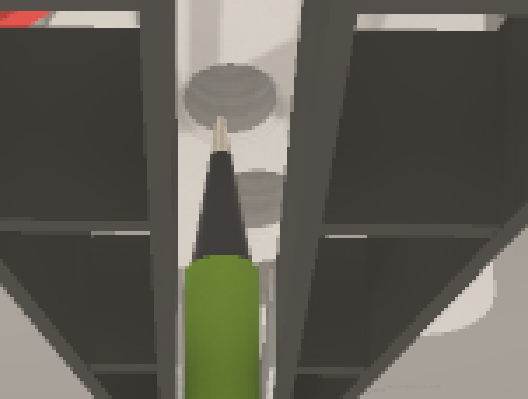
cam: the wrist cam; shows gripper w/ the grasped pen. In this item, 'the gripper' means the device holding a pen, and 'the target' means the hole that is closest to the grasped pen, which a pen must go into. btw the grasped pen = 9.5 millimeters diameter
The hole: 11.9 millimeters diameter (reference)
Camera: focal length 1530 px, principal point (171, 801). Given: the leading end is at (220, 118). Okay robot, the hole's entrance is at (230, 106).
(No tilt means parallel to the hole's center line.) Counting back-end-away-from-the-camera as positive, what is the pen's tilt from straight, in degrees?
9 degrees

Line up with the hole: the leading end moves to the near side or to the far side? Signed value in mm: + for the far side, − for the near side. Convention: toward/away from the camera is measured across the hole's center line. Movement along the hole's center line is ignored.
-1.1

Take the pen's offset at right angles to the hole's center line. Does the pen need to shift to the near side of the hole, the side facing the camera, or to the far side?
near
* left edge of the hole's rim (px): (184, 107)
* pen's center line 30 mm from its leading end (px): (222, 336)
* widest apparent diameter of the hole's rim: 93 px
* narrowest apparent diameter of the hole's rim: 69 px
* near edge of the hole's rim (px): (230, 70)
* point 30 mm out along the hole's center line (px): (230, 305)
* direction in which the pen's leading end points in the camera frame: [0.00, -0.99, 0.16]
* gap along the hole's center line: 0.9 mm
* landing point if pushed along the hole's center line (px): (220, 112)
